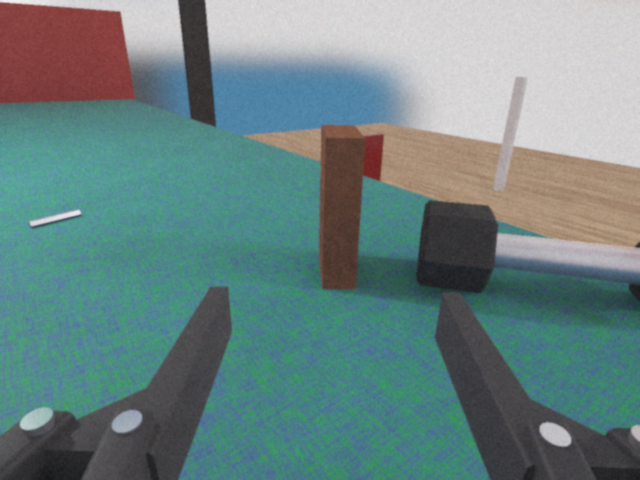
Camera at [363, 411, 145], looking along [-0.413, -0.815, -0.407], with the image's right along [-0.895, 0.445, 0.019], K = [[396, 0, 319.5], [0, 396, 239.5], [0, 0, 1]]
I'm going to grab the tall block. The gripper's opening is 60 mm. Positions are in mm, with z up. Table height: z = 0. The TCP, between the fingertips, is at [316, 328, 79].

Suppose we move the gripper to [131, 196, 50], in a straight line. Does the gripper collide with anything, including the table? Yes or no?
Yes

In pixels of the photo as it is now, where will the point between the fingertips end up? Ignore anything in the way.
[461, 199]

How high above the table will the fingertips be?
50 mm
